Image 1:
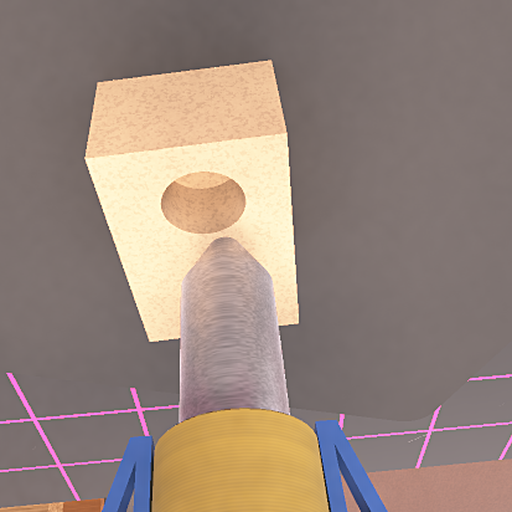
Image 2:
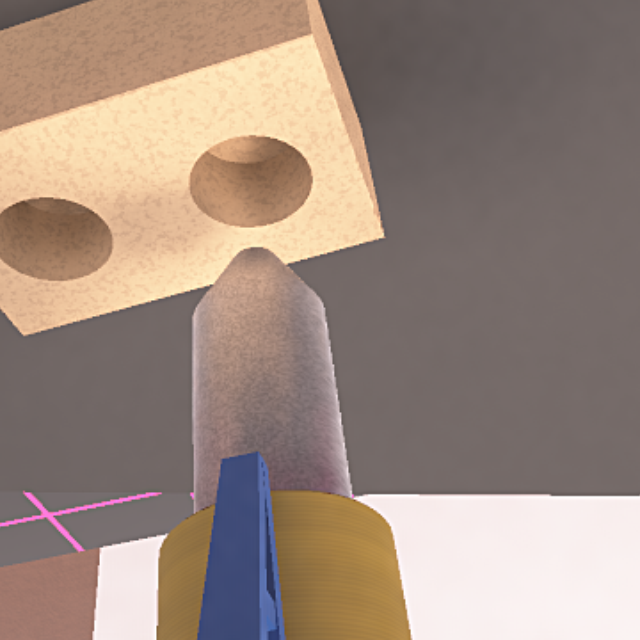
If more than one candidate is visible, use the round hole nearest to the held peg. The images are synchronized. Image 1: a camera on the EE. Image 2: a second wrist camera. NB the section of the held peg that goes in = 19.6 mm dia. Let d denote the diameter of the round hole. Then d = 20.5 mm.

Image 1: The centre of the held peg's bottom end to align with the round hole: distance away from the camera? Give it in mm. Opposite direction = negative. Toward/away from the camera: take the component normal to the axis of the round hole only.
-1.1
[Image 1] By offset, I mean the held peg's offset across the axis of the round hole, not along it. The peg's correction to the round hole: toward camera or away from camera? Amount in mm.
Toward camera, 1.1 mm.
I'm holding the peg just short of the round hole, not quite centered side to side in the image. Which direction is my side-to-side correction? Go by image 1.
Leftward.
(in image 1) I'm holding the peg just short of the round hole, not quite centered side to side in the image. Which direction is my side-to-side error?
Rightward.
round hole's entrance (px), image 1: x=203, y=204
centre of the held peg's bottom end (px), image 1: x=224, y=248
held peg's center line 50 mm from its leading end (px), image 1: x=237, y=465
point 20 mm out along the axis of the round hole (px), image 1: x=206, y=267
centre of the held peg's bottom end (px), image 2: x=254, y=262
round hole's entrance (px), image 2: x=251, y=183
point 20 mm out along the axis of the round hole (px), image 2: x=257, y=273
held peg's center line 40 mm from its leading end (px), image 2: x=272, y=494
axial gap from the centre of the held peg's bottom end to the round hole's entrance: 13.8 mm
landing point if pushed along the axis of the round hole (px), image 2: x=251, y=203
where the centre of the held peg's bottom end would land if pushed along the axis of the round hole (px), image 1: x=221, y=206
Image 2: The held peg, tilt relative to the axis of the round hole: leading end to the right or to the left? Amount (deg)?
0°
